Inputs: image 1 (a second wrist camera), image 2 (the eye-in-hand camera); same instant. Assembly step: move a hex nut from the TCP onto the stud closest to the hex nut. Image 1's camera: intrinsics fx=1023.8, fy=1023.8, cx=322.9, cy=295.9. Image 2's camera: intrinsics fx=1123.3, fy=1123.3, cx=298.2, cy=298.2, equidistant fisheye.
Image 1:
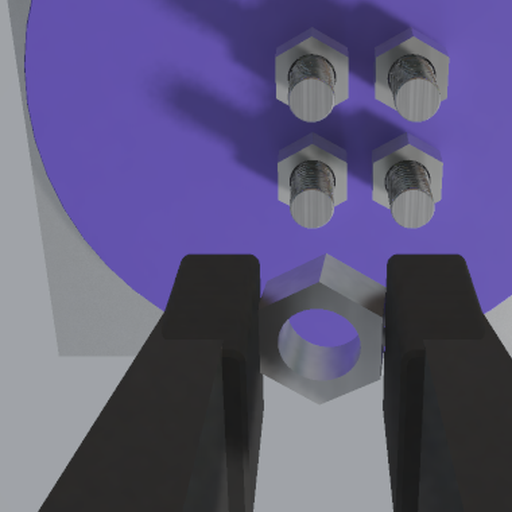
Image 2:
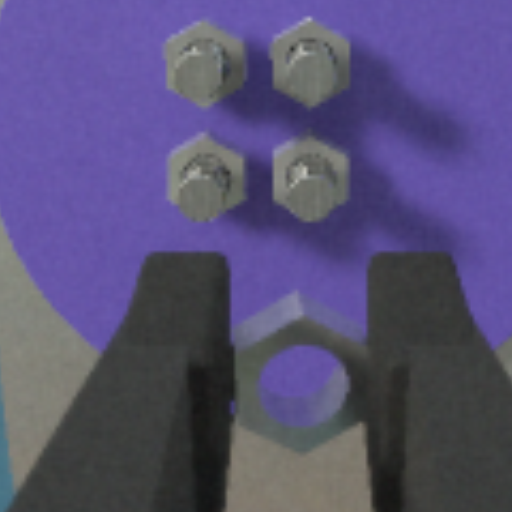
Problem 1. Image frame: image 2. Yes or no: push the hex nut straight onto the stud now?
No. Swing the hex nut's rear end 6 degrees to the left, pivoting on its leading end. Move the hex nut 2.3 mm to the right and 2.1 mm further from the camera. Then slide it straight on.
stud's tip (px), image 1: (311,100)
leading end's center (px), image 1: (326,313)
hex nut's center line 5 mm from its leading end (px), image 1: (321,336)
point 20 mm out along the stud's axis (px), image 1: (309,141)
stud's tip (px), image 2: (311,199)
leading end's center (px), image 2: (295,358)
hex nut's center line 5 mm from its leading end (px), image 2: (300,379)
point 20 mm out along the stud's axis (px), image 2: (312,236)
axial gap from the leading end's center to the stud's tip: 68.1 mm
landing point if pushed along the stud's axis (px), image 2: (296,186)
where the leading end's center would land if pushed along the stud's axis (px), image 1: (325,112)
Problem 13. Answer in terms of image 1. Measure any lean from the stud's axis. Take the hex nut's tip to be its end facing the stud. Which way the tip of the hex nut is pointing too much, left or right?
It points too much to the right.
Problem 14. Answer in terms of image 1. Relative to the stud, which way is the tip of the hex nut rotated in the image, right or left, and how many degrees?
Right, 6 degrees
